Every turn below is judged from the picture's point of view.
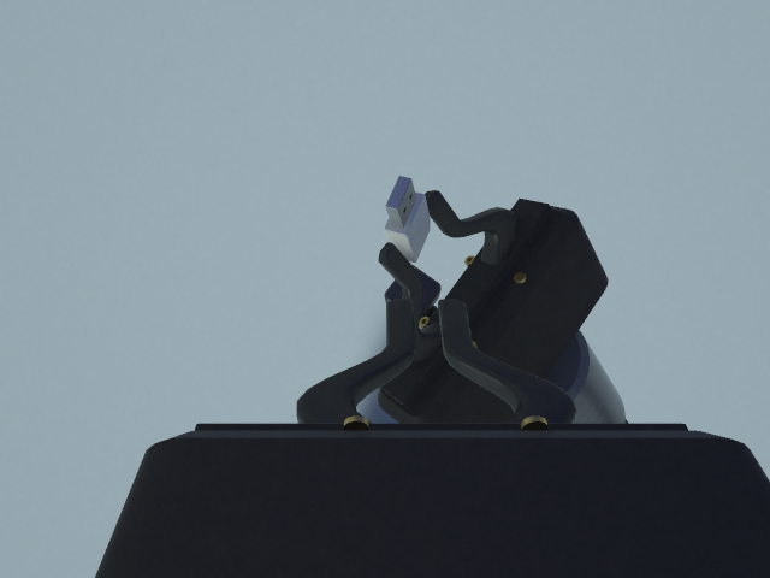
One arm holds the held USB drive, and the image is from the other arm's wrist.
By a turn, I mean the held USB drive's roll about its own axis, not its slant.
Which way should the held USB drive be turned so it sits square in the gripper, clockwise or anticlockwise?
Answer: Clockwise
